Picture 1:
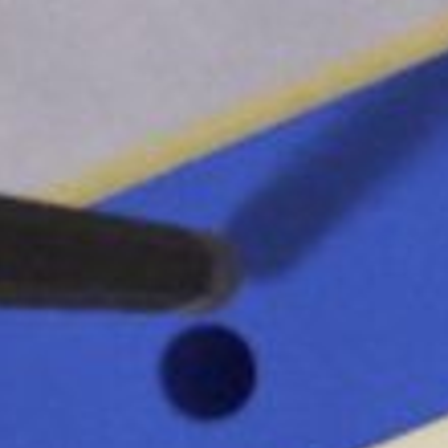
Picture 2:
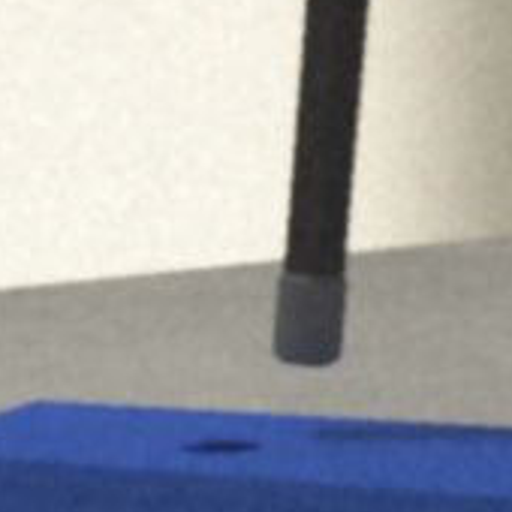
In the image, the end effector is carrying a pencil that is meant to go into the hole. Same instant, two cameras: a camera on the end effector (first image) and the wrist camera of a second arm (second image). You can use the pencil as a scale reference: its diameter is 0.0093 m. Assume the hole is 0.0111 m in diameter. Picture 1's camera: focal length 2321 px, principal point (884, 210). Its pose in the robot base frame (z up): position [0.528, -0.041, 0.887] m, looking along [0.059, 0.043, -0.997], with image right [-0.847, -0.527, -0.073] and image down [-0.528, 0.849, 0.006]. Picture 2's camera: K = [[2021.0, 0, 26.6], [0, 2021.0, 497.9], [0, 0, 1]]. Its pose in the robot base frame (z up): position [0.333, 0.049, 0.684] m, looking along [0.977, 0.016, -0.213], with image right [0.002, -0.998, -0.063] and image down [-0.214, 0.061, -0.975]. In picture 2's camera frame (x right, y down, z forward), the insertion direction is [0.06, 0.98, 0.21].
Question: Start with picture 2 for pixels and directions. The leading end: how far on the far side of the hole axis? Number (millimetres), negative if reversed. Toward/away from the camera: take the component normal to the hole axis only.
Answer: +4.6
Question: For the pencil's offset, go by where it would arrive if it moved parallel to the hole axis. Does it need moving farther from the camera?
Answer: No.
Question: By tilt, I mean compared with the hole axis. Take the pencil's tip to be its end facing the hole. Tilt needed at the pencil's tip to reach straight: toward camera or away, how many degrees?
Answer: Toward, 3°
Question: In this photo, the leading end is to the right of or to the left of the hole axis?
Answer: Right
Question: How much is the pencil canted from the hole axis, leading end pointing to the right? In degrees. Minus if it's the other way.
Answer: -7
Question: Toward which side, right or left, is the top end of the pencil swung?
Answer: right
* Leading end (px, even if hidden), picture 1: (202, 272)
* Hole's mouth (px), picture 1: (207, 372)
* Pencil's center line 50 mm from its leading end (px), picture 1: (56, 257)
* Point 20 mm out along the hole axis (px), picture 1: (137, 386)
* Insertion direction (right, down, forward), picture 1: [0.07, -0.01, 1.00]
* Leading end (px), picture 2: (305, 361)
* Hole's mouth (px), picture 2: (225, 444)
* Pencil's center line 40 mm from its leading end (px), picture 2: (332, 56)
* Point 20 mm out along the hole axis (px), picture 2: (218, 295)
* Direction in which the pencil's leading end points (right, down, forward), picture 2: [-0.05, 0.96, 0.28]
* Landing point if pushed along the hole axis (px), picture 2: (308, 434)
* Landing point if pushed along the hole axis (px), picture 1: (235, 269)
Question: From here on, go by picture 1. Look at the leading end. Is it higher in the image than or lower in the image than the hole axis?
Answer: Higher
